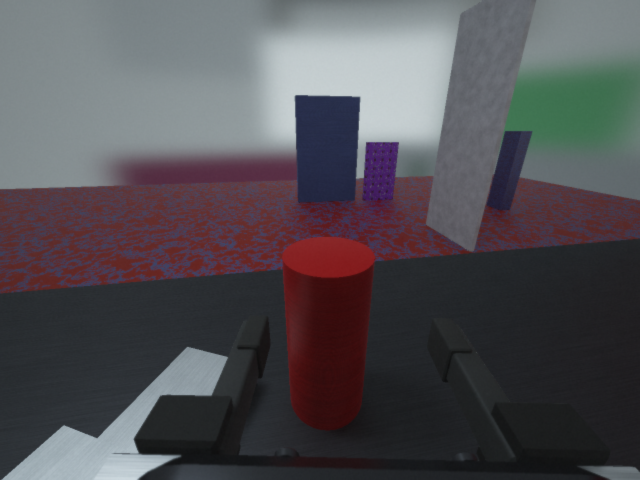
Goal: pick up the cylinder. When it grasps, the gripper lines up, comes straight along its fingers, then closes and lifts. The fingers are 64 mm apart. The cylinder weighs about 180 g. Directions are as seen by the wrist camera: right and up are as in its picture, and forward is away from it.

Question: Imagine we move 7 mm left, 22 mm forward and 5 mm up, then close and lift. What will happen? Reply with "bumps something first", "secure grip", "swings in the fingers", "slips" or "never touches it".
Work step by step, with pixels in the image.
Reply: Open fingertips: (264, 304) and (396, 305)
Their height above the table: 89 mm
Way in: clear.
The fingers overlap it by 3 mm from their tips.
They meet a corner or a slope.
That's too steep for friction to hold.
Answer: slips
